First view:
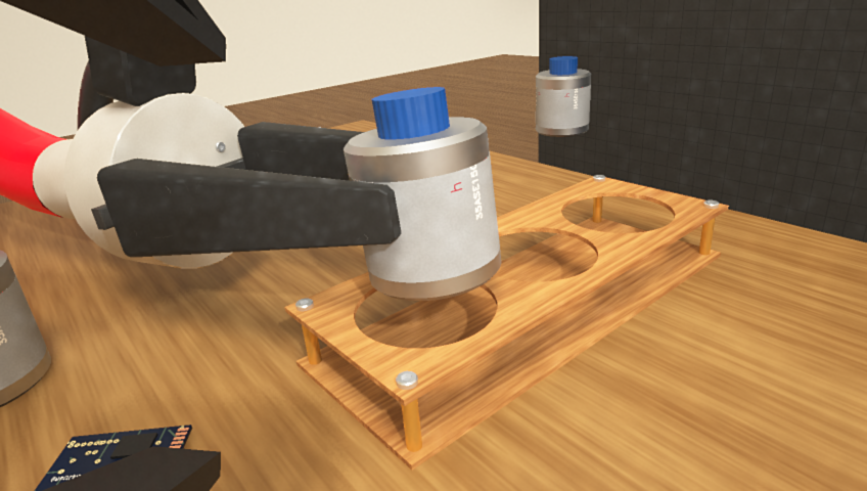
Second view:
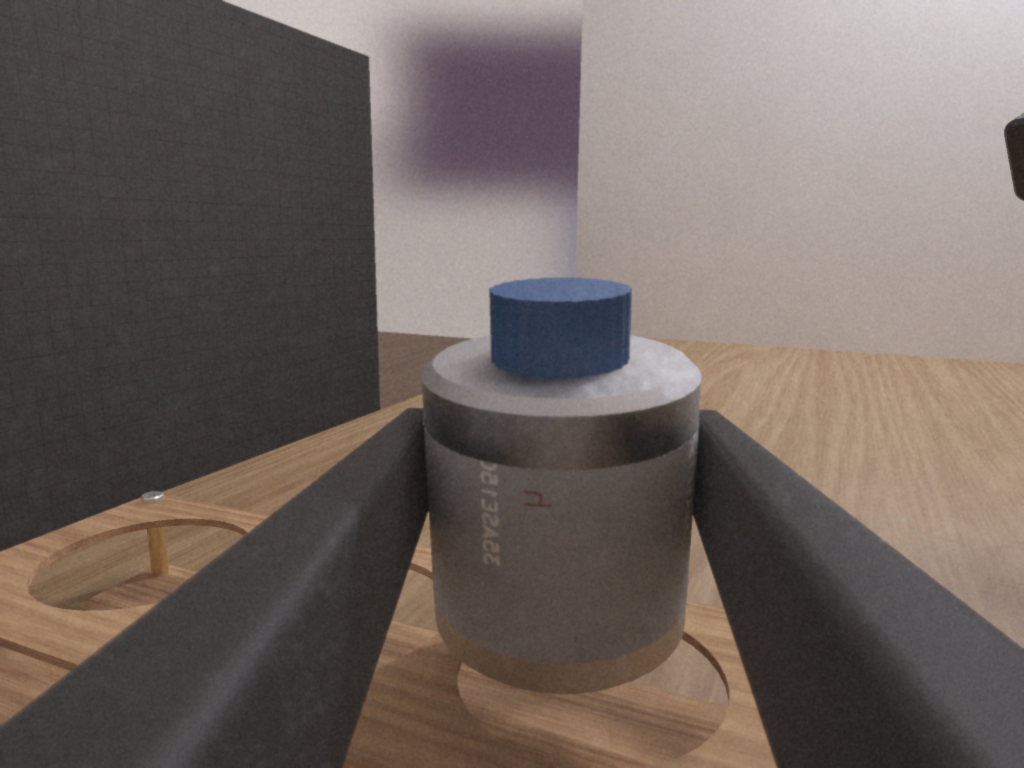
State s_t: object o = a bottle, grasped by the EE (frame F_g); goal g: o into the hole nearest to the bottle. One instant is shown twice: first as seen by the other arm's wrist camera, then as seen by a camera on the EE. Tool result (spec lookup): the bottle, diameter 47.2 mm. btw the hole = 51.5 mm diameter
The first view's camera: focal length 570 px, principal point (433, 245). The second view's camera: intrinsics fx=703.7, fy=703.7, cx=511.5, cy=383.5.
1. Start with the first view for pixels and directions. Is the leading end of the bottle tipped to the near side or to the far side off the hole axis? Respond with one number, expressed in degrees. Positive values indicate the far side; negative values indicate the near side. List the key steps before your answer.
Leading end at (436, 272)
50 mm back along its center line: (414, 134)
If it were straight, that would be at (425, 135)
The difference has a component of 2.5 px to the far side
At about 0.75 px/mm, that's 2.5 / 0.75 = 3.3 mm
Its top leans asin(3.3 / 50) = 4° that way, so its leading end points to the near side
So: -4

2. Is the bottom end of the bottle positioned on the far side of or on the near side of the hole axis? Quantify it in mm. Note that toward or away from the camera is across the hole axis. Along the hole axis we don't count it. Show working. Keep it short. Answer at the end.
The first view: leading end at (436, 272), hole at (425, 306)
The second view: leading end at (558, 613), hole at (590, 670)
Let g be the gap along the axis, d the offset away from the first view's camera, and s the offset to the right in the first view
s ≈ 4.9 mm
In the first view it looks 11.6 mm out along the axis: 0.86 g + 0.51 d - 0.01 s = 11.6
In the second view it looks 9.7 mm out along the axis: 0.83 g - 0.34 d + 0.45 s = 9.7
Solving: g = 10.9 mm, d = 4.5 mm
So: far side, 4.5 mm

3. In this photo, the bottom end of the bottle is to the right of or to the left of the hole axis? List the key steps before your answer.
Leading end at (436, 272), hole at (425, 306)
Gap along the axis ≈ 10.9 mm
Pushed straight in, it lands at (438, 298)
Its miss has a component of 13.4 px right
Scale that way ≈ 2.76 px/mm
Offset = 13.4 / 2.76 = 4.9 mm
So: right

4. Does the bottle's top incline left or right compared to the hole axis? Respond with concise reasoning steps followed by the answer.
Leading end at (436, 272)
50 mm back along its center line: (414, 134)
If it were straight, that would be at (425, 135)
The difference has a component of 10.5 px left
At about 3.08 px/mm, that's 10.5 / 3.08 = 3.4 mm
Its top leans asin(3.4 / 50) = 4° that way, so its leading end points right
So: left
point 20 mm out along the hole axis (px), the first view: (420, 256)
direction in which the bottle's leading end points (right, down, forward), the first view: [0.14, 0.92, 0.36]
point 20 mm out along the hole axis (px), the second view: (593, 575)
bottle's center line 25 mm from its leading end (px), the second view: (559, 496)
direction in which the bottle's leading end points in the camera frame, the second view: [0.02, 0.95, 0.30]
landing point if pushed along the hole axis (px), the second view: (557, 664)
